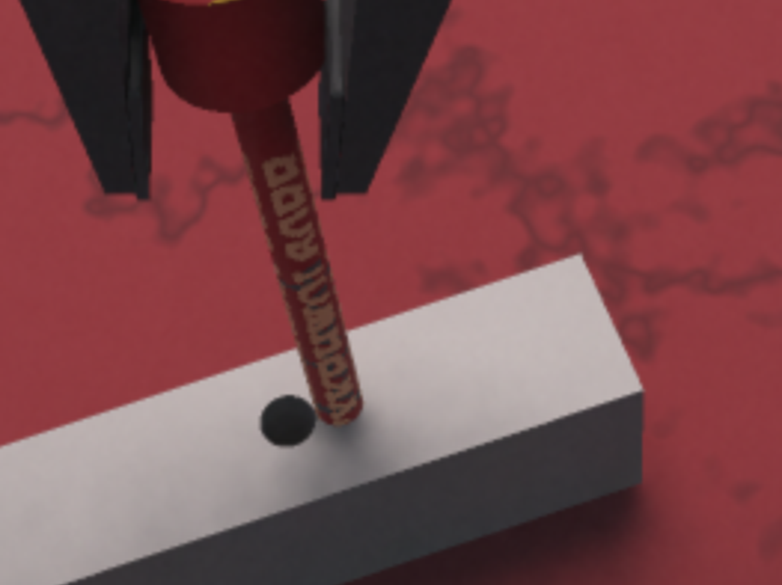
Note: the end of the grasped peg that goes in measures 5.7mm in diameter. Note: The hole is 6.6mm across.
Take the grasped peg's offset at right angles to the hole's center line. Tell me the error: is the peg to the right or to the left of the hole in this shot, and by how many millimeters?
To the right, 6 millimeters
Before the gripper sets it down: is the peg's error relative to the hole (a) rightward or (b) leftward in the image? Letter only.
a
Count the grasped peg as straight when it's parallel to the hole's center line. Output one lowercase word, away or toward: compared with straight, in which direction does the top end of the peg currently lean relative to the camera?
away
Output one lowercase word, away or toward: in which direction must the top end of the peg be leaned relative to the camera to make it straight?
toward
